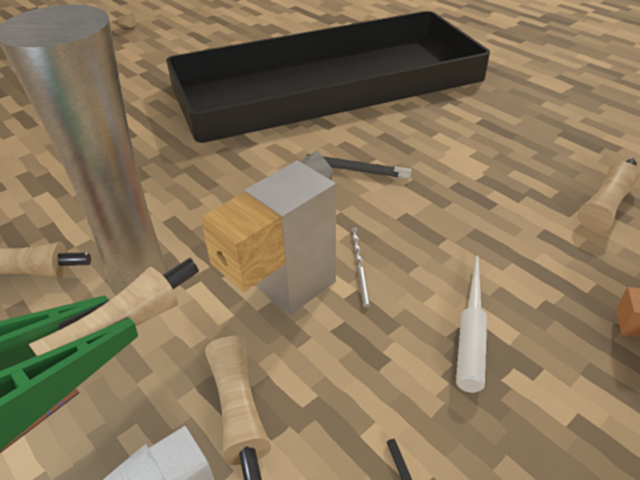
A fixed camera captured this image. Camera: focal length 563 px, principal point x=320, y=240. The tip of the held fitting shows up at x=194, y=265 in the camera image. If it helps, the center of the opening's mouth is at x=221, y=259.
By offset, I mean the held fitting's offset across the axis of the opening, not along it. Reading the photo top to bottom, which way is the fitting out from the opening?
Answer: Toward the top
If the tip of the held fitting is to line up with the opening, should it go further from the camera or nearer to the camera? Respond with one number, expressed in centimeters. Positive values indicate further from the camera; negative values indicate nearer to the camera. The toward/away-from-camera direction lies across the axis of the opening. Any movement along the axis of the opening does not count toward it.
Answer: 0.38
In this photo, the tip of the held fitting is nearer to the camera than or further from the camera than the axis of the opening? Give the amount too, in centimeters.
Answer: nearer, 0.38 cm
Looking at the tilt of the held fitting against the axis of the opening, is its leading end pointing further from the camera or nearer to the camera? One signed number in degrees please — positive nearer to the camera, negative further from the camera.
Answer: 1
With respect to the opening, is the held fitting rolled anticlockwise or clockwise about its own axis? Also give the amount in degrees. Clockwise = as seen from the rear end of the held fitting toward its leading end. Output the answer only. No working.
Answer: anticlockwise, 10°
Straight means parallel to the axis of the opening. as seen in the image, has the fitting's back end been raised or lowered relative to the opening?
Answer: it's been lowered.
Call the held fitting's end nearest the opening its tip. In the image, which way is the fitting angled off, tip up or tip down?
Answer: Tip up
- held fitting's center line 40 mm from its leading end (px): x=103, y=326
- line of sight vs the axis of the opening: 69°
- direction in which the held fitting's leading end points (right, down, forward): [0.71, -0.52, 0.48]
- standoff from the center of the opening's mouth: 1.25 cm
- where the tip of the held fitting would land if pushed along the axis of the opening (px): x=219, y=250
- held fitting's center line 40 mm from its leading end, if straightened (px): x=101, y=322
